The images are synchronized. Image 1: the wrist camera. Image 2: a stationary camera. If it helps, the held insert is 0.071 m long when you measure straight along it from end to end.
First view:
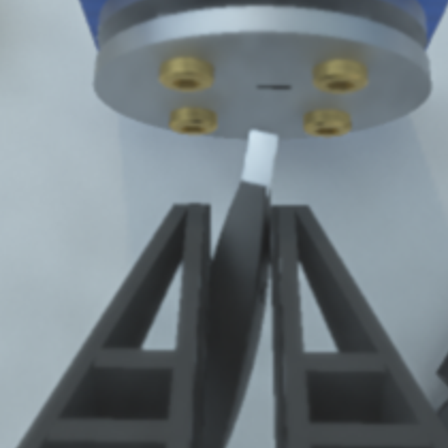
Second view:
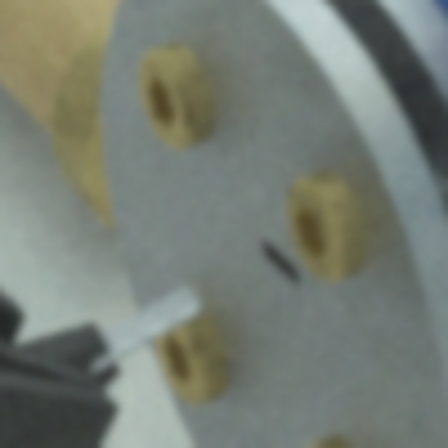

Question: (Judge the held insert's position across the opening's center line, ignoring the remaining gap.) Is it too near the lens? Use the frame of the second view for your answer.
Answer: No
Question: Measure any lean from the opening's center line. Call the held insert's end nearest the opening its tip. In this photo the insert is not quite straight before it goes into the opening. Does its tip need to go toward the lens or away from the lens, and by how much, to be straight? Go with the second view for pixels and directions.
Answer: Away from the lens, 20°
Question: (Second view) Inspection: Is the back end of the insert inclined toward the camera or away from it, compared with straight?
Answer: The back end is inclined 20° away from the camera.
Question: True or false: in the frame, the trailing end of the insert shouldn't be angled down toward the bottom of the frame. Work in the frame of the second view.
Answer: True
